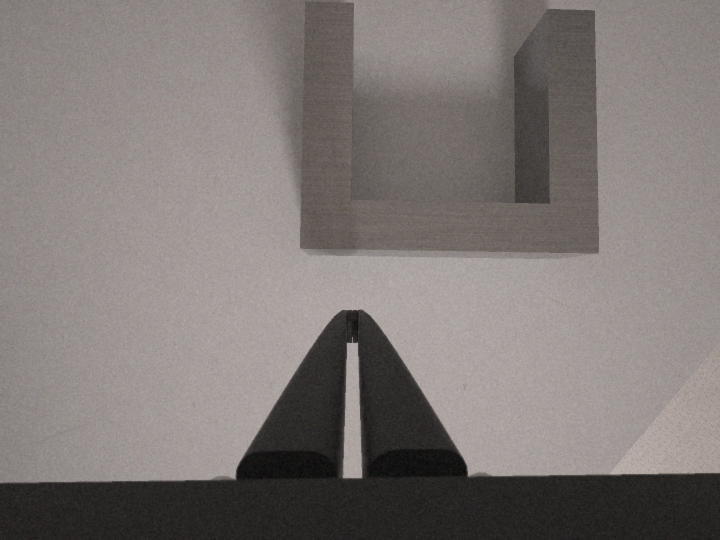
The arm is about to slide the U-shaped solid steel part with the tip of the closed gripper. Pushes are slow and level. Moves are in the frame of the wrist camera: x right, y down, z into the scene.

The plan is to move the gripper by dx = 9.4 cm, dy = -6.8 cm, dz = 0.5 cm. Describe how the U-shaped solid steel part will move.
It slides, and turns counterclockwise by about 20° (seen from above).
